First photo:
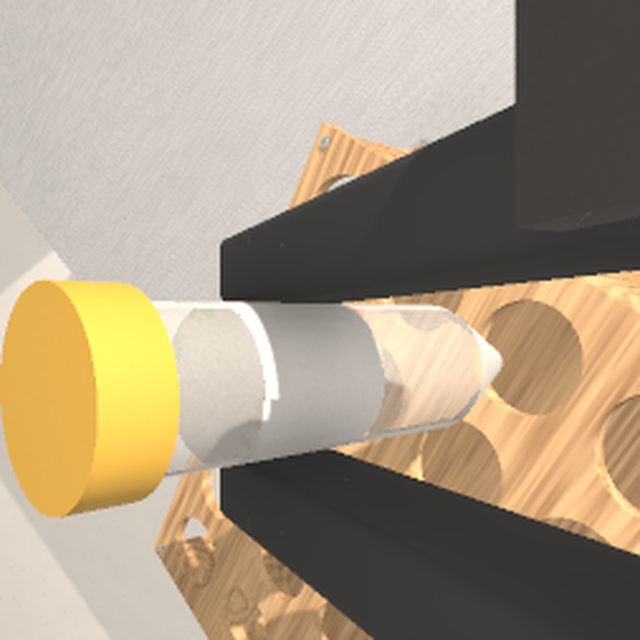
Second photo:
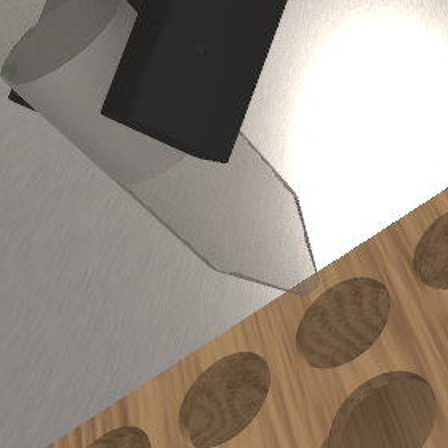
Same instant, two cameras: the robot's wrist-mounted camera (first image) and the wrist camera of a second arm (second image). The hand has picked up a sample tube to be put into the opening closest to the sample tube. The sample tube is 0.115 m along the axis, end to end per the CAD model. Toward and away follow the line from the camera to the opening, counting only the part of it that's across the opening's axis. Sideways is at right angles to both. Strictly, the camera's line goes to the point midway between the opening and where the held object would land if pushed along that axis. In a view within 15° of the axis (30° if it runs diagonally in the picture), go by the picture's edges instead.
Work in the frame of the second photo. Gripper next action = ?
It's lined up and straight, so slide it straight in.

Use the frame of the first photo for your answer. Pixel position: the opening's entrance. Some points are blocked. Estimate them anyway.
(525, 358)

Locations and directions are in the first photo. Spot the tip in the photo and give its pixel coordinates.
(489, 362)

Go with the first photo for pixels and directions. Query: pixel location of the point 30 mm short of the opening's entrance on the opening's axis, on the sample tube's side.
(459, 363)

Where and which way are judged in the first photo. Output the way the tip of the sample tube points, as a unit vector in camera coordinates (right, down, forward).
[0.76, -0.02, 0.65]

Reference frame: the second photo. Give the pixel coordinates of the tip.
(308, 285)

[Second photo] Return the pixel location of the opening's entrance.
(342, 321)

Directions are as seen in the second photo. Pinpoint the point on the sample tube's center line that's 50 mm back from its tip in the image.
(182, 158)

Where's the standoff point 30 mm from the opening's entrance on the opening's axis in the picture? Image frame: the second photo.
(279, 258)

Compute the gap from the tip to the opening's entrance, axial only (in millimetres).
17.5 mm

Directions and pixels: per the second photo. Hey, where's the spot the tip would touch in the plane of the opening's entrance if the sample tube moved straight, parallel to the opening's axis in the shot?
(343, 321)

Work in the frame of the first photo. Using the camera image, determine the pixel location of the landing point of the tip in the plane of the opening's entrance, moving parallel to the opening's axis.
(526, 359)
